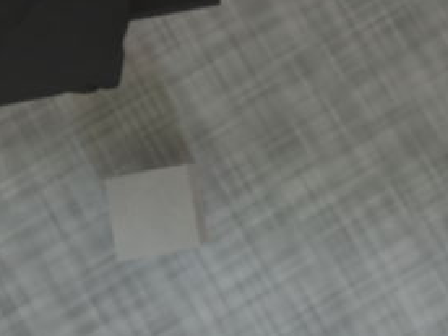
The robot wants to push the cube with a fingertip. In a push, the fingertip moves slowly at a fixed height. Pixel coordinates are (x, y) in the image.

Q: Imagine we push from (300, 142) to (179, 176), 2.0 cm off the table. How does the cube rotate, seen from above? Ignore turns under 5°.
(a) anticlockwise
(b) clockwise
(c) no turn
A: a
